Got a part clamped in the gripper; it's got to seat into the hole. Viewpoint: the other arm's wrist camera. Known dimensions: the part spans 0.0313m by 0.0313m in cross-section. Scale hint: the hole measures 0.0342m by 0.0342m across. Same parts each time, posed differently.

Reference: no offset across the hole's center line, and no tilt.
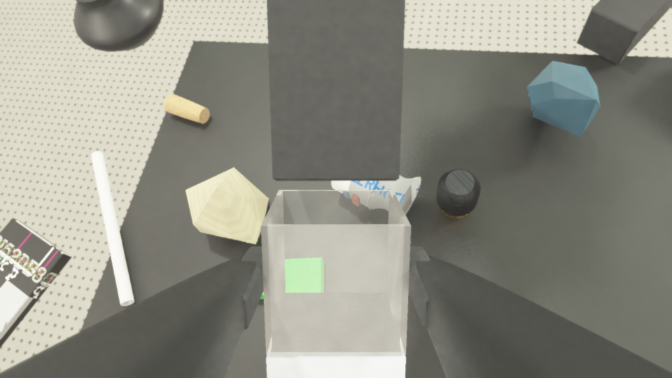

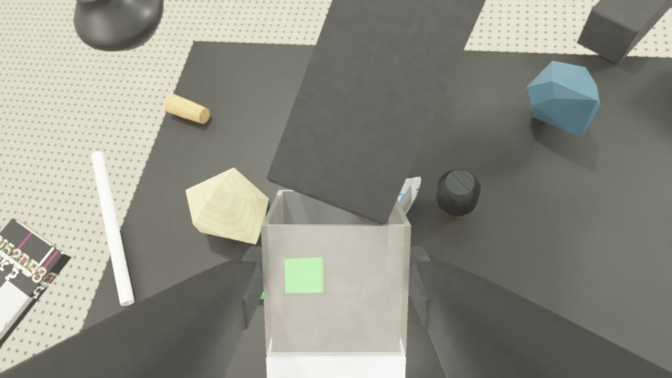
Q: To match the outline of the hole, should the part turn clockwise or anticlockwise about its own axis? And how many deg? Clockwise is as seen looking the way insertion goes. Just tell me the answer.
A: anticlockwise, 1°
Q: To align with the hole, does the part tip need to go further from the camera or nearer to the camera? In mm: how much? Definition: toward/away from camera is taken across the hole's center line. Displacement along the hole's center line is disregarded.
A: further, 3 mm
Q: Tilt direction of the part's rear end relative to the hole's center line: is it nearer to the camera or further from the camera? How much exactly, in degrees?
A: nearer, 1°
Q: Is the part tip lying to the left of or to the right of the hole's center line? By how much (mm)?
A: left, 2 mm
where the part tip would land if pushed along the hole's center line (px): [327, 208]
